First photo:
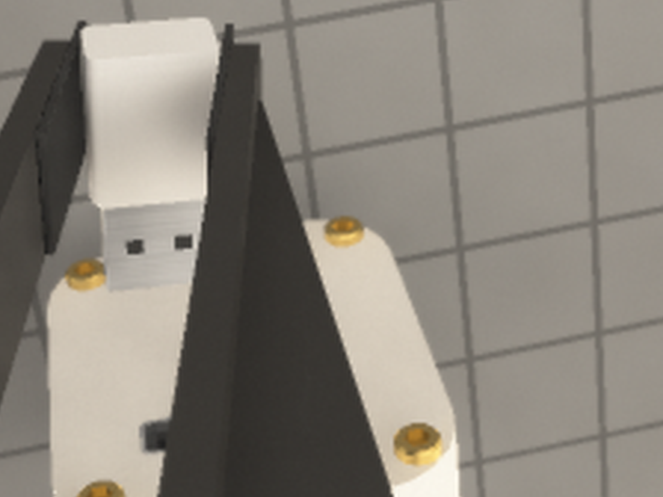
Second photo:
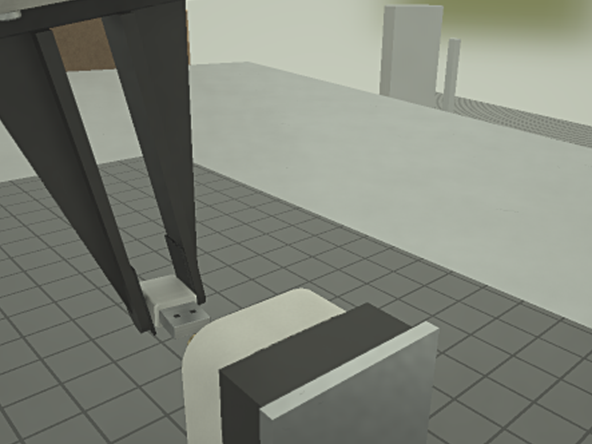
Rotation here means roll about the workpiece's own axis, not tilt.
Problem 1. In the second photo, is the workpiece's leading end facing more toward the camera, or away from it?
Toward

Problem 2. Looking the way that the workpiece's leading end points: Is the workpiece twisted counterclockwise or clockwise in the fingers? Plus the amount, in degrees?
Counterclockwise, 13°
